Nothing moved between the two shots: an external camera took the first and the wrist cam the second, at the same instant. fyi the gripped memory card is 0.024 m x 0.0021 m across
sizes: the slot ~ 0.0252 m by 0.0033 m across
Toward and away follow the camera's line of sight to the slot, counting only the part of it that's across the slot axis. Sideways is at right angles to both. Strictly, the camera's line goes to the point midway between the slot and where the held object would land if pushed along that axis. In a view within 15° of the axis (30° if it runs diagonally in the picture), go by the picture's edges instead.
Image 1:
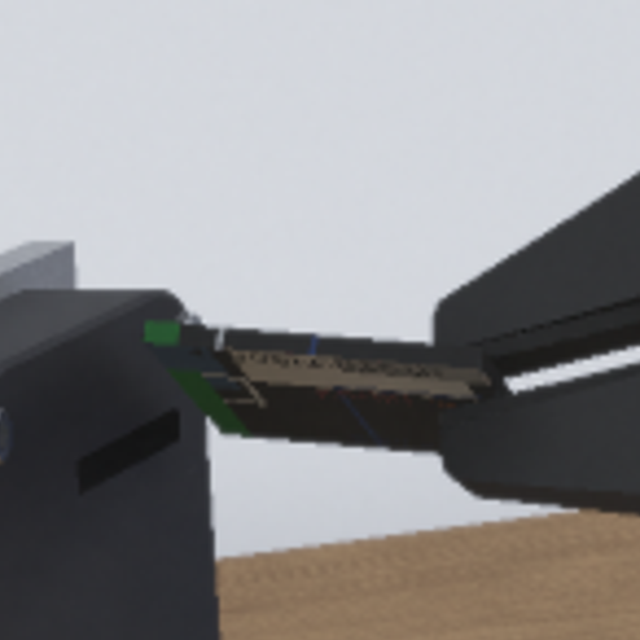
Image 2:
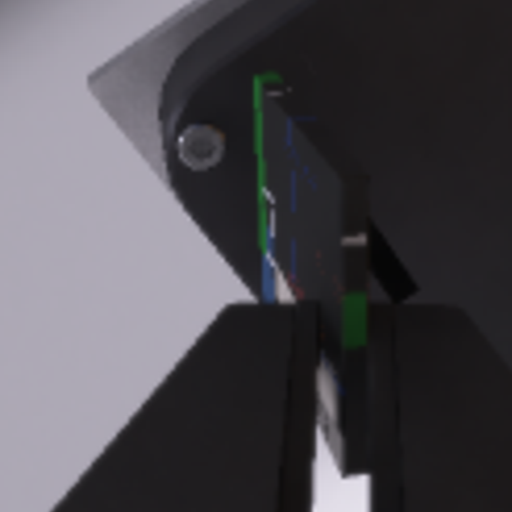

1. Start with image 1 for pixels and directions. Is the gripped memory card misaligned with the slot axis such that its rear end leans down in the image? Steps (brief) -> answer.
Leading end at (183, 379)
20 mm back along its center line: (388, 396)
If it were straight, that would be at (388, 381)
The difference has a component of 15.3 px down in the image
At about 10.95 px/mm, that's 15.3 / 10.95 = 1.4 mm
Its rear end leans asin(1.4 / 20) = 4° that way, so its leading end points up in the image
Final answer: Yes
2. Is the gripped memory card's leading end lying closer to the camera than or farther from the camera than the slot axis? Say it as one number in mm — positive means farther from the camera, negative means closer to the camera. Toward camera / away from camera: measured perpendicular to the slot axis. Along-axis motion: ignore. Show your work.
Image 1: leading end at (183, 379), slot at (129, 450)
Image 2: leading end at (269, 195), slot at (347, 211)
Let g be the gap along the axis, d the offset away from image 1's camera, and s the offset downward in image 1
s ≈ -6.6 mm
In image 1 it looks 4.9 mm out along the axis: 0.93 g + 0.38 d = 4.9
In image 2 it looks -5.0 mm out along the axis: 0.42 g - 0.91 d + 0.09 s = -5.0
Solving: g = 2.8 mm, d = 6.1 mm
Final answer: +6.1
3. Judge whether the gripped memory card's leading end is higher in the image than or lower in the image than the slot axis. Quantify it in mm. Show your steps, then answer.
Leading end at (183, 379), slot at (129, 450)
Gap along the axis ≈ 2.8 mm
Pushed straight in, it lands at (155, 379)
Its miss has a component of 71.4 px up in the image
Scale that way ≈ 10.76 px/mm
Offset = 71.4 / 10.76 = 6.6 mm
Final answer: 6.6 mm higher
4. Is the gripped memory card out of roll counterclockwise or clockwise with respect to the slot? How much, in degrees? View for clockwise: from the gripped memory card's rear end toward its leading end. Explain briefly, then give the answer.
Across its leading end, its midline runs from (181, 389) to (186, 368)
Matched to the slot, that would run from (183, 390) to (183, 368)
So it's rolled about 32° clockwise
Final answer: 32 deg clockwise
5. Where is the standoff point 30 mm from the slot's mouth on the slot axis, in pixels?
(441, 455)
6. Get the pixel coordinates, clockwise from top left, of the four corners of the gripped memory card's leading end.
(145, 320), (224, 414), (220, 435), (141, 342)
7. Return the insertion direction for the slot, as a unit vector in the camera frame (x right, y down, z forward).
[-0.89, 0.00, 0.46]
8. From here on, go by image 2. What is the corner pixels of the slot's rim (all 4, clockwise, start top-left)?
(266, 125), (293, 105), (420, 289), (395, 306)
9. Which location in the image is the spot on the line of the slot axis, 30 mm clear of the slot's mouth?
(423, 352)
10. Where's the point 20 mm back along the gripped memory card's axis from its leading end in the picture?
(316, 273)
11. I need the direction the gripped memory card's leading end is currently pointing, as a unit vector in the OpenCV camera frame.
[-0.25, -0.41, 0.88]
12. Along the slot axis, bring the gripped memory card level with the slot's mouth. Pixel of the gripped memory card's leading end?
(265, 185)
